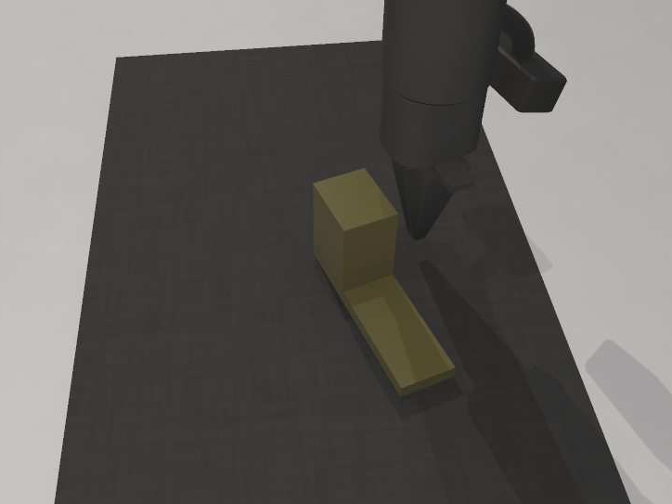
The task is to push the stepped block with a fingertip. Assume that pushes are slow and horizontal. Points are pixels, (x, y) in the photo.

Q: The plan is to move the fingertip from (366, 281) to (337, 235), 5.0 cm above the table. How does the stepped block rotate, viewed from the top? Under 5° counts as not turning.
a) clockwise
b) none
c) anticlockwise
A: a
